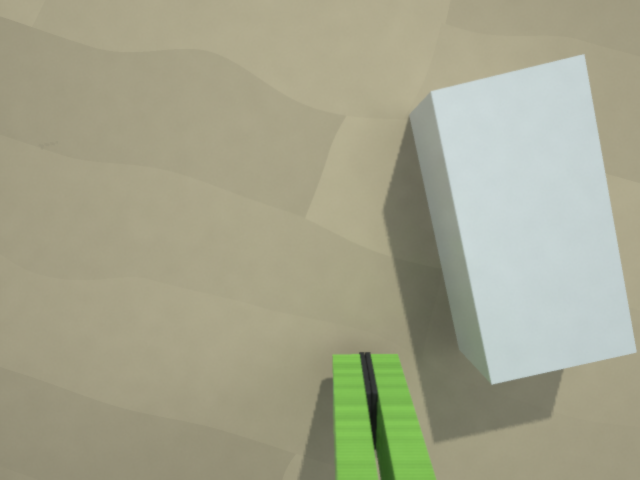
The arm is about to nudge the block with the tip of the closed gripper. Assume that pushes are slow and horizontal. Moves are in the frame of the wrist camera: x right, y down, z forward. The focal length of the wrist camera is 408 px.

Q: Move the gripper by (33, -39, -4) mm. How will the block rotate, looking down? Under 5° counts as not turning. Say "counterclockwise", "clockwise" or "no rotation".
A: counterclockwise
